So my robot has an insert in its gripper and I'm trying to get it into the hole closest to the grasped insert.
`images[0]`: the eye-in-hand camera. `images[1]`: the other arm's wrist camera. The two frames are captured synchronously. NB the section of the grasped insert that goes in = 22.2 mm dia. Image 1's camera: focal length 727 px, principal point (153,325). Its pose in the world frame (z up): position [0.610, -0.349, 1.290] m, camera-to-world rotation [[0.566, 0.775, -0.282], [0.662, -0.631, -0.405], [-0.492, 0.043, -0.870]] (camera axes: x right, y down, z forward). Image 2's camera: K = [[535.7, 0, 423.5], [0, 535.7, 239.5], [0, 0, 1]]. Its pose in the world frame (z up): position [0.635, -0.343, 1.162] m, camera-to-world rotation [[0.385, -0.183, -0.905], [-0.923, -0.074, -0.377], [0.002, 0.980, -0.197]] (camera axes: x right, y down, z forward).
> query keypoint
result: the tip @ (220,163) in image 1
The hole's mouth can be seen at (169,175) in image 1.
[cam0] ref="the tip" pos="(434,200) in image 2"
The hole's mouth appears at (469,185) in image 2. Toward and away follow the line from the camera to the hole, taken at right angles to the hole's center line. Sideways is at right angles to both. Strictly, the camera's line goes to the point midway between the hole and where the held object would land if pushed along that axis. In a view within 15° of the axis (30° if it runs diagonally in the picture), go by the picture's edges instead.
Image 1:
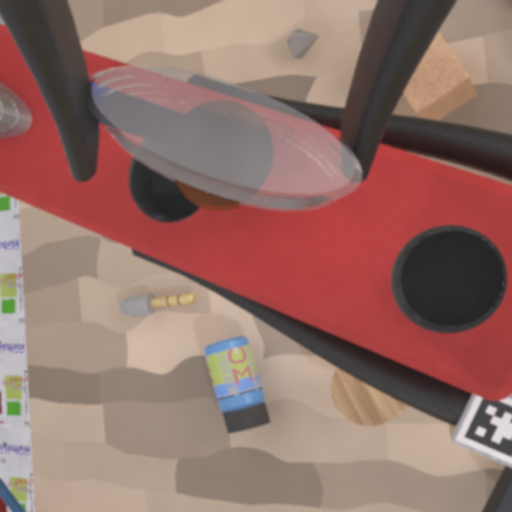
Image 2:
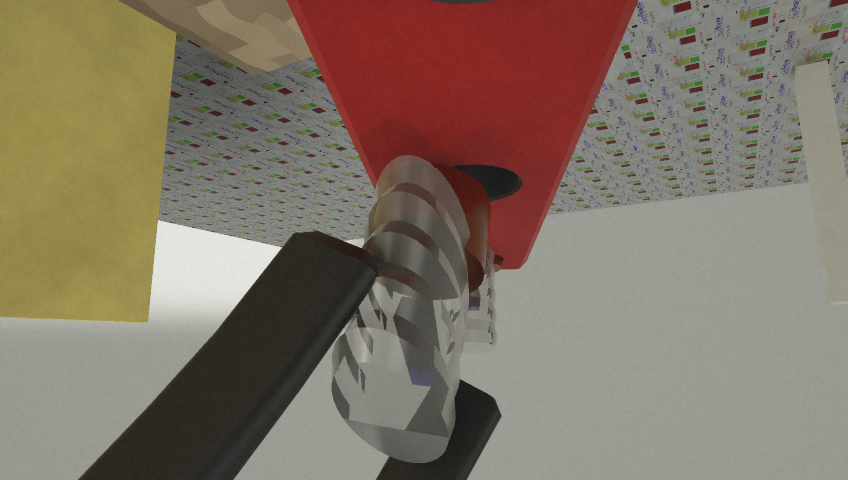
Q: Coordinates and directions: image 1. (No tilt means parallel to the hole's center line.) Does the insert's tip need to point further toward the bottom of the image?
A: No
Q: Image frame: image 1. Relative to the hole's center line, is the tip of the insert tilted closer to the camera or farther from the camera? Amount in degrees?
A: farther, 19.4 degrees
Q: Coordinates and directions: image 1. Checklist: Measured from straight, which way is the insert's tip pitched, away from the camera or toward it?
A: The tip is pitched 19.4° away from the camera.
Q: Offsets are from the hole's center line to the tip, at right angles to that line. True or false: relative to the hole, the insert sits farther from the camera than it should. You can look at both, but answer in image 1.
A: False
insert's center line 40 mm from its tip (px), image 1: (221,133)
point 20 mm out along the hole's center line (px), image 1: (134,166)
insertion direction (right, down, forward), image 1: [0.43, -0.08, 0.90]
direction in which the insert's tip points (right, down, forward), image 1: [0.09, -0.09, 0.99]
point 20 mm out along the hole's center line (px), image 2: (471,272)
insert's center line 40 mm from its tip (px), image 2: (398,399)
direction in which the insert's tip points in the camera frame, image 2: [0.15, -0.81, 0.56]
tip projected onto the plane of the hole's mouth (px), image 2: (434,158)
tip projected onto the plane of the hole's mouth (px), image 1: (232,168)
